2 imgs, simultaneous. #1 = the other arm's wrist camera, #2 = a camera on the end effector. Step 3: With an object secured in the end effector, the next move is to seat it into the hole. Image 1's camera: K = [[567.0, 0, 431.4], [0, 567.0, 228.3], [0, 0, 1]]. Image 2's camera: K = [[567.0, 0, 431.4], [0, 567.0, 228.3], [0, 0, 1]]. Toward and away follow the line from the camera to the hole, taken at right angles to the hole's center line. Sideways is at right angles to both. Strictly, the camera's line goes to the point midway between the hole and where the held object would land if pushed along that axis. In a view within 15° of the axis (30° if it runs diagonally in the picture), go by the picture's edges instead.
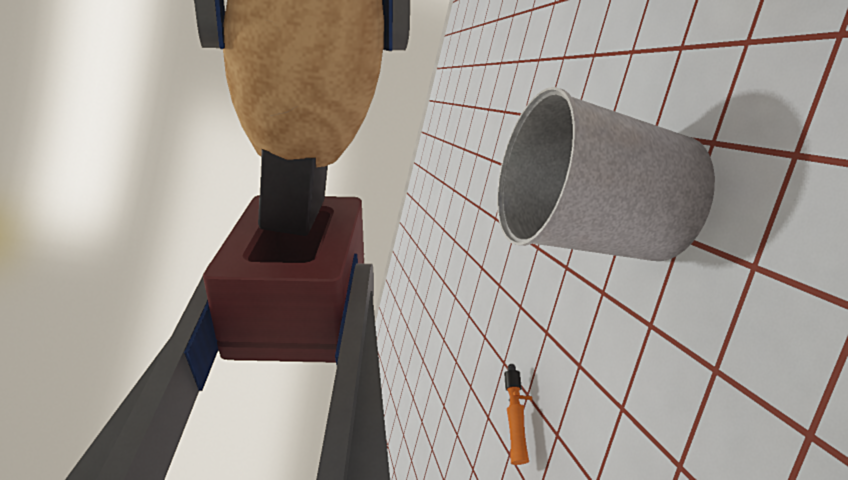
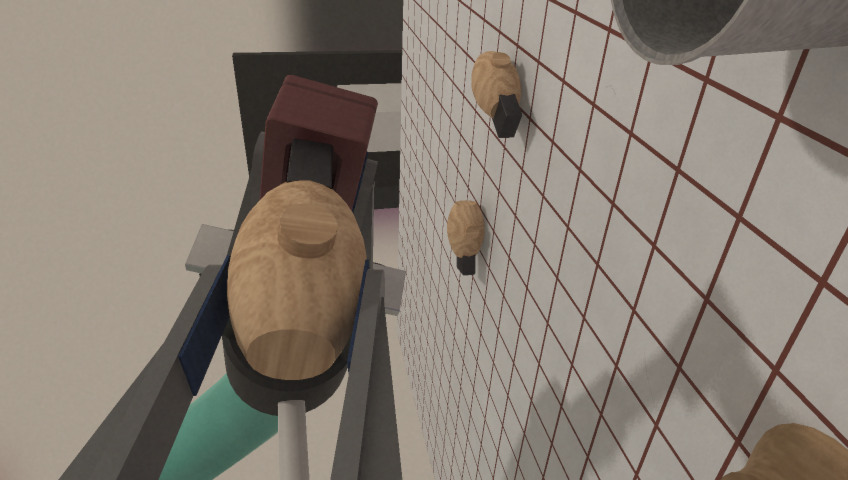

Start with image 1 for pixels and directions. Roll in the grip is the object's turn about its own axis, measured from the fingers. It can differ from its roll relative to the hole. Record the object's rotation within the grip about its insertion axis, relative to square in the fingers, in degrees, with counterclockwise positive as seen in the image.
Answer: -15°
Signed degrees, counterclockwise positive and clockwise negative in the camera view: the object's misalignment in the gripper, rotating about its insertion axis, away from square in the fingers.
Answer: -15°
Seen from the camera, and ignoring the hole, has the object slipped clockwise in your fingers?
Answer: Yes
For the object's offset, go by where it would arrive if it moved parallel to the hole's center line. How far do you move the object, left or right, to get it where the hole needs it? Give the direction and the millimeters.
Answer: 0.9 mm left
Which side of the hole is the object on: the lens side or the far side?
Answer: the far side
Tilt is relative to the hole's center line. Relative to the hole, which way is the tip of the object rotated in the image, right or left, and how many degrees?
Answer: Left, 9 degrees
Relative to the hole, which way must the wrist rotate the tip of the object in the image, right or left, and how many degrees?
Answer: Right, 9 degrees
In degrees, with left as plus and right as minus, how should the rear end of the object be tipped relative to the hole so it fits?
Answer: +9°
